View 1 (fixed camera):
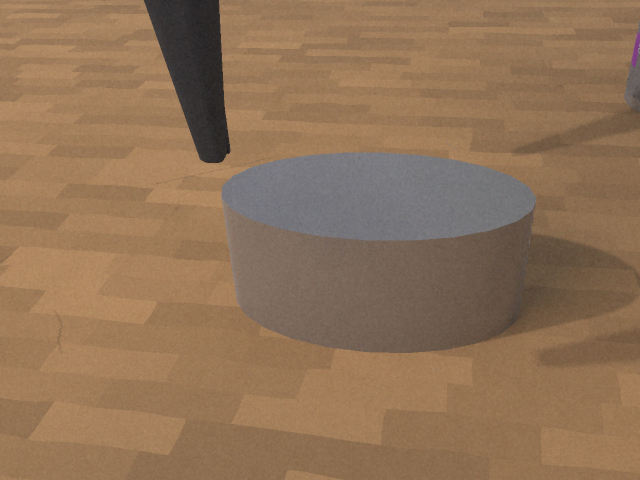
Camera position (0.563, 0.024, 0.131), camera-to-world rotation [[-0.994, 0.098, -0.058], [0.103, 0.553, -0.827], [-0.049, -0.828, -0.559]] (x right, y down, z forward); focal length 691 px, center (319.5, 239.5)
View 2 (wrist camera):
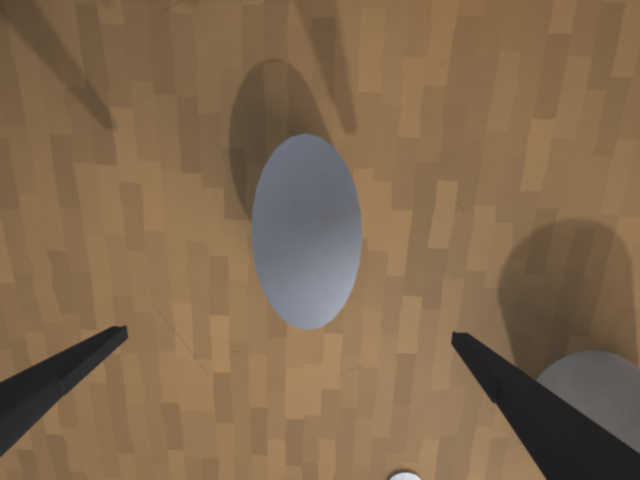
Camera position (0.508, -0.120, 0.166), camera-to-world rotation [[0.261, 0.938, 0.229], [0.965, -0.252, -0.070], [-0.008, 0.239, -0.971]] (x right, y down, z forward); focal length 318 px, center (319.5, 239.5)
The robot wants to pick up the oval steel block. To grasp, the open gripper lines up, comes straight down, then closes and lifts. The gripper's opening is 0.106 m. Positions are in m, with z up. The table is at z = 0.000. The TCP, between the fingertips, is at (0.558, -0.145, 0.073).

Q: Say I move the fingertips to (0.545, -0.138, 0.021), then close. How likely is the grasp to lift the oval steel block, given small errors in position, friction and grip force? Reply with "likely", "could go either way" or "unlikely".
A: likely

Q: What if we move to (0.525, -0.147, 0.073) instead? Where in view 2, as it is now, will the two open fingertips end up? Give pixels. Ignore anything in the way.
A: (78, 240) and (426, 246)

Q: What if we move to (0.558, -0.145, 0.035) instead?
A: (178, 287) and (417, 291)

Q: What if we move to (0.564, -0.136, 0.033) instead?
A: (204, 292) and (439, 296)

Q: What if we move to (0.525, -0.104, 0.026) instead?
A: (247, 189) and (490, 193)

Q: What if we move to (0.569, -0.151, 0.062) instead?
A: (141, 347) and (429, 352)

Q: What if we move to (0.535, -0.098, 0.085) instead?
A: (229, 240) and (632, 247)

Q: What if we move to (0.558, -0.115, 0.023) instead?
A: (248, 262) and (472, 266)
